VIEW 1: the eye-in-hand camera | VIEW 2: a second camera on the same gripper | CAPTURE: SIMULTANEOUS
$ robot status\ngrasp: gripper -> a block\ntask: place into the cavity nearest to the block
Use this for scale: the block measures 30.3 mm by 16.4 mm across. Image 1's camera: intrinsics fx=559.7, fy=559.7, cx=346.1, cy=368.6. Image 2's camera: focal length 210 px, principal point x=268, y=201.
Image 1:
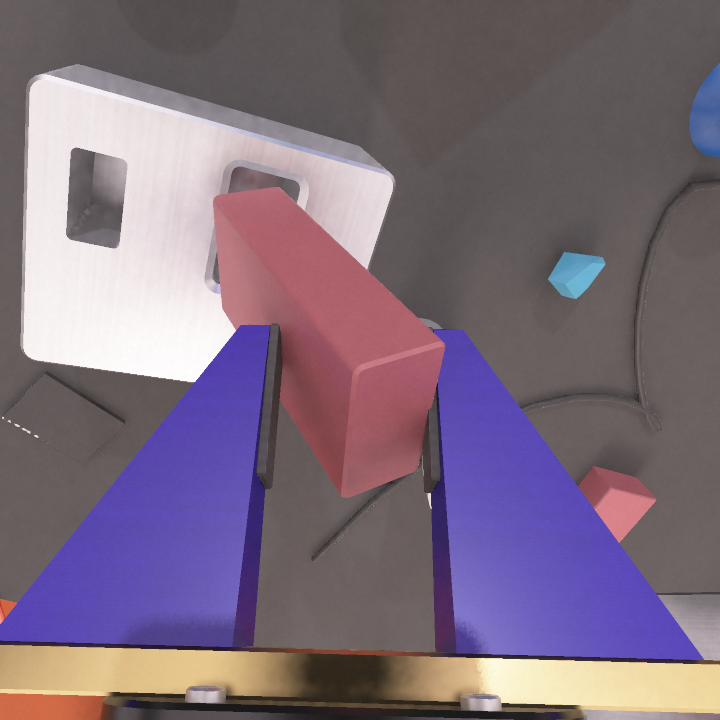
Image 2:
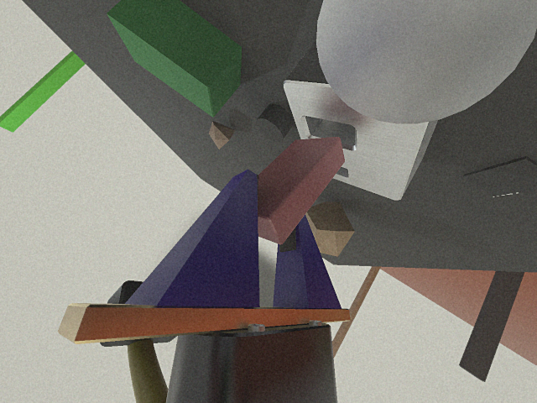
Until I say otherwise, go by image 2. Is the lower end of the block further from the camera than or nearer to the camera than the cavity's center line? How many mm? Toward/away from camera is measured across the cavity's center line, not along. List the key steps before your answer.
Image 2: tip at x=318, y=150, cavity at x=328, y=133
Image 1: tip at x=250, y=251, cavity at x=255, y=236
Let g be the gap along the axis, d the offset away from image 2's camera, and s the offset to the right in image 2
s ≈ 1.1 mm
In image 2 it looks 10.7 mm out along the axis: 0.83 g + 0.56 d = 10.7
In image 1 it looks 3.3 mm out along the axis: 0.31 g - 0.74 d + 0.6 s = 3.3
Solving: g = 11.9 mm, d = 1.4 mm
Final answer: Further, 1.4 mm

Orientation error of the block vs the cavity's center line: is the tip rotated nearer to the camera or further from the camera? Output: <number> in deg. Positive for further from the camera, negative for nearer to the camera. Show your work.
If it were straight, the block would be seen about 60° from end-on
It's seen about 42° from end-on
Its rear end leans 60 - 42 = 18° nearer to the camera, so its tip points further from the camera
Final answer: 18

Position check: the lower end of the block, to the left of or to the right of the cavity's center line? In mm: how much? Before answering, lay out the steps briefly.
Tip at x=318, y=150, cavity at x=328, y=133
Gap along the axis ≈ 11.9 mm
Pushed straight in, it lands at x=328, y=135
Its miss has a component of 1.9 px to the right
Scale that way ≈ 1.67 px/mm
Offset = 1.9 / 1.67 = 1.1 mm
Final answer: Right, 1.1 mm

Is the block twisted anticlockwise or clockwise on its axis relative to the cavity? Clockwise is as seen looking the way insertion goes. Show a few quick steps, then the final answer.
Across its tip, its midline runs from x=315, y=138 to x=321, y=161
Matched to the cavity, that would run from x=319, y=139 to x=318, y=161
So it's rolled about 16° anticlockwise
Final answer: Anticlockwise
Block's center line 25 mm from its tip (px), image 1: x=293, y=305
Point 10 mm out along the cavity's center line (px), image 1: x=257, y=249
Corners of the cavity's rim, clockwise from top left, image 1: x=233, y=166, x=303, y=184, x=274, y=297, x=210, y=285
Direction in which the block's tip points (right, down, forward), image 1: [-0.47, -0.59, 0.66]
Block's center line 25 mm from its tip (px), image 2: x=296, y=174
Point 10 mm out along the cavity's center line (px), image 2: x=319, y=145
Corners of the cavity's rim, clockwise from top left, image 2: x=303, y=117, x=352, y=127, x=353, y=149, x=308, y=137
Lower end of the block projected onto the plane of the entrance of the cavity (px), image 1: x=248, y=235

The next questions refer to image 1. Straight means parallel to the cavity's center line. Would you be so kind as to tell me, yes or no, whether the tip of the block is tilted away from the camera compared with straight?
No

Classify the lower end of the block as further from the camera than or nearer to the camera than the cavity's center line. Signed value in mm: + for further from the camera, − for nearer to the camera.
-0.4

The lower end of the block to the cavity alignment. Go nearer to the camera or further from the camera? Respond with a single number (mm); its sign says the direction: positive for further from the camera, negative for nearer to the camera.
0.4
